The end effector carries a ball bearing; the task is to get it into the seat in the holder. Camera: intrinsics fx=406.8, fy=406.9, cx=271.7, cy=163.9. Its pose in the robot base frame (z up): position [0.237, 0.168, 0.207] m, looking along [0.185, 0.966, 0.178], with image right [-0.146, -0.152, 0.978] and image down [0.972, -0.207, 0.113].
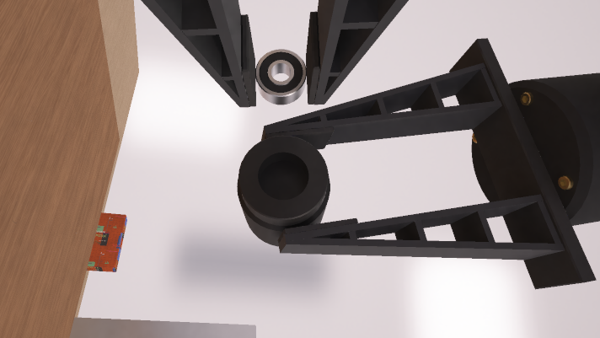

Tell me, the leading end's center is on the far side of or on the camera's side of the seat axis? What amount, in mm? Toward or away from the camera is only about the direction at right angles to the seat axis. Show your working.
Leading end at (281, 81), seat at (283, 175)
Gap along the axis ≈ 13.4 mm
Pushed straight in, it lands at (281, 102)
Its miss has a component of 72.5 px away from the camera
Scale that way ≈ 2.6 px/mm
Offset = 72.5 / 2.6 = 27.9 mm
So: Far side, 27.9 mm

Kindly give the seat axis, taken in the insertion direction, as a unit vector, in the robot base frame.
[0.54, 0.81, 0.24]

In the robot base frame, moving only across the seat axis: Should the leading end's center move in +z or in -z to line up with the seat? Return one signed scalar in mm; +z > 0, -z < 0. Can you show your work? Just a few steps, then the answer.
Move right ≈ 0.2 mm, along [-0.17, -0.17, 0.97]
Move away from the camera ≈ -27.9 mm, along [-0.83, 0.56, -0.04]
z: 0.2 × 0.97 + -27.9 × -0.04 = 1.3 mm
So: 1.3

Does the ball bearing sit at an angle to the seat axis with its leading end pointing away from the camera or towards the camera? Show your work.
If it were straight, the ball bearing would be seen about 34° from end-on
It's seen about 23° from end-on
Its back end leans 34 - 23 = 11° towards the camera, so its leading end points away from the camera
So: Away

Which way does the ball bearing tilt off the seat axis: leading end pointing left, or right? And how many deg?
0°
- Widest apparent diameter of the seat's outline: 51 px
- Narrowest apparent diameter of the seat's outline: 47 px
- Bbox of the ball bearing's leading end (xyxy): [257, 59, 305, 104]
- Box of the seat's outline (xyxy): [258, 152, 308, 199]
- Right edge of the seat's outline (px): (308, 175)
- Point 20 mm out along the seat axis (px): (282, 150)
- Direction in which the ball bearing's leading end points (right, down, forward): [0.03, 0.21, 0.98]
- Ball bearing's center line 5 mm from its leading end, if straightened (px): (281, 72)
